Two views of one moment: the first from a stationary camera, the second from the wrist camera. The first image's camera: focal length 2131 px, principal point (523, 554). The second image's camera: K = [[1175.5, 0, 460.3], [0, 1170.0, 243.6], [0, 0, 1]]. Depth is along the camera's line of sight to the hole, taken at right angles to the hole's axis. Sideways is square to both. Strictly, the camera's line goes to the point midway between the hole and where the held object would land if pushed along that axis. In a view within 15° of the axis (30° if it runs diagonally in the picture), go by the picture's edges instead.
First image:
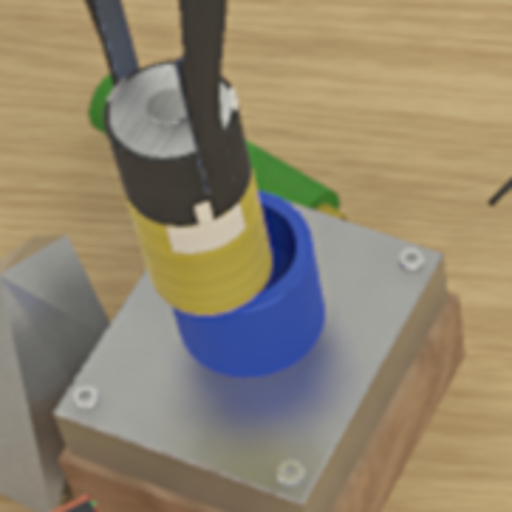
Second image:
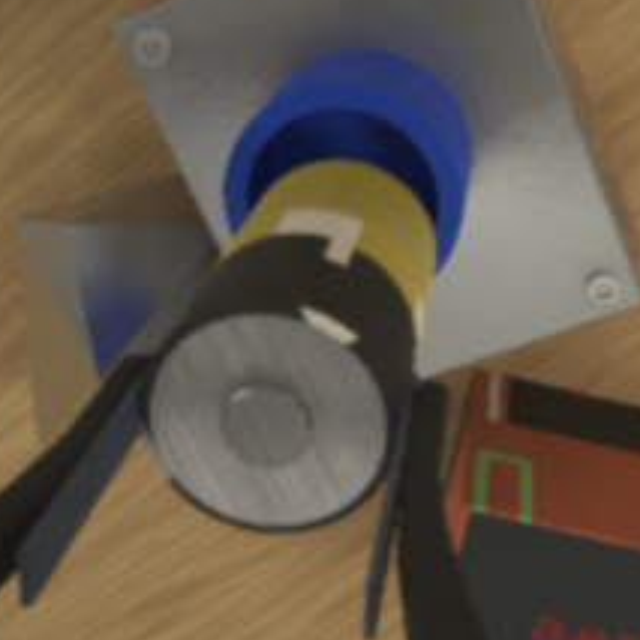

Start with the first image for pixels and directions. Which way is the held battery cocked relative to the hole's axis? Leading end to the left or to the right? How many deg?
0 deg

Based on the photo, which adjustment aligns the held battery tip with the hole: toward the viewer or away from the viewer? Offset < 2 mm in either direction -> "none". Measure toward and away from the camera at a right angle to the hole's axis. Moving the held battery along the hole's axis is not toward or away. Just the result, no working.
Away

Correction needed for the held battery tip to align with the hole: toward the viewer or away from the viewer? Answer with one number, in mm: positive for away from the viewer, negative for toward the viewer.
3

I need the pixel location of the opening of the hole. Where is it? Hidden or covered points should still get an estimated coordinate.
(235, 249)

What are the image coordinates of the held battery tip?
(210, 266)

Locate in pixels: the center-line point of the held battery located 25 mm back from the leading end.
(191, 192)

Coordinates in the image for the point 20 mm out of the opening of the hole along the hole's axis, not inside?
(221, 190)

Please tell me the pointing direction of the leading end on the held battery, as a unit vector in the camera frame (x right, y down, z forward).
[0.03, 0.49, 0.87]

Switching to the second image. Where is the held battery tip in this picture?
(342, 249)

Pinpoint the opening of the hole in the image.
(342, 202)

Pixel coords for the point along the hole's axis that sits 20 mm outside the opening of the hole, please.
(318, 253)

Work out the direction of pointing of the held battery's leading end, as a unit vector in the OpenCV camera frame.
[0.05, -0.34, 0.94]

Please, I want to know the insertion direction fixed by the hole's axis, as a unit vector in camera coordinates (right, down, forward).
[0.05, -0.34, 0.94]

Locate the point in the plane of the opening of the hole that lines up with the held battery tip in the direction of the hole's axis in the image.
(342, 249)

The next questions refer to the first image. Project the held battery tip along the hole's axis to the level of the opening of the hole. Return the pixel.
(210, 266)
